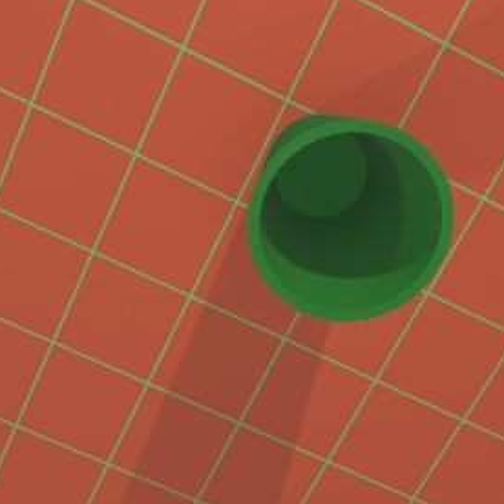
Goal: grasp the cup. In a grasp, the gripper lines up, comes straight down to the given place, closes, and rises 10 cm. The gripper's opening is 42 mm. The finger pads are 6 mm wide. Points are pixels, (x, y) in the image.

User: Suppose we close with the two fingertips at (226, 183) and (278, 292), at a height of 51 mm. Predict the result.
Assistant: It slips out as the fingers close.
